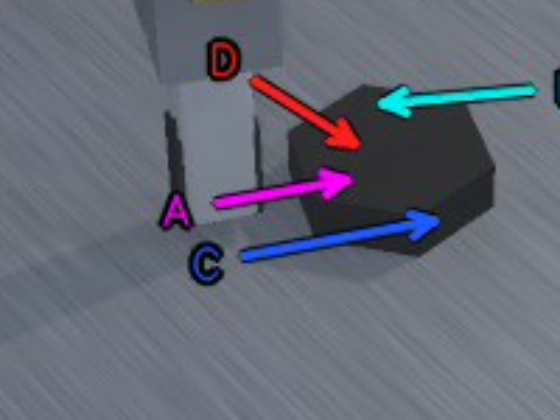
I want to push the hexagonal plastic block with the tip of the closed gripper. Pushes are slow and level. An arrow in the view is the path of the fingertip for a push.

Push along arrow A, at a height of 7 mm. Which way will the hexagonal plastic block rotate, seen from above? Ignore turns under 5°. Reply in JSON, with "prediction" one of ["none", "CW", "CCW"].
{"prediction": "none"}

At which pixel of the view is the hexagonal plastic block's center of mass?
(390, 168)

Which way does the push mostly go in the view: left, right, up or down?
right

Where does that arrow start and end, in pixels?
From (217, 203) to (346, 180)
